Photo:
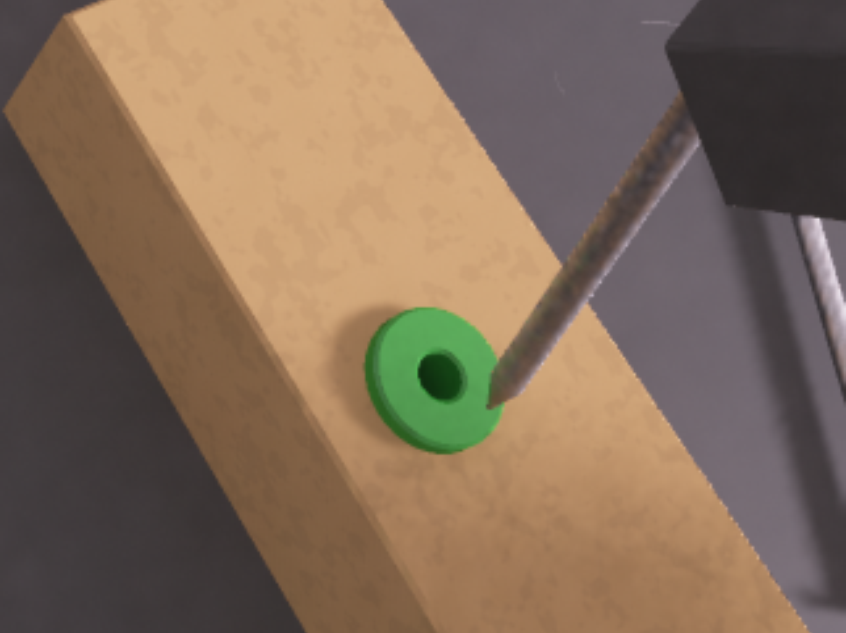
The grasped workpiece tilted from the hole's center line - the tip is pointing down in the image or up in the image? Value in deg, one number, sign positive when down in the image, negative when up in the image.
18
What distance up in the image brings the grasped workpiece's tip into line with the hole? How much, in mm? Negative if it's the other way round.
4.4
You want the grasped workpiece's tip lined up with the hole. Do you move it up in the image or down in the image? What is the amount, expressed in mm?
up, 4.4 mm
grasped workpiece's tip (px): (488, 408)
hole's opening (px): (441, 375)
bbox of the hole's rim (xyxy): [419, 351, 463, 399]
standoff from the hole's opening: 5.3 mm
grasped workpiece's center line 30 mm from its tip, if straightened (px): (705, 310)
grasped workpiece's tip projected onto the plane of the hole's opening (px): (458, 421)
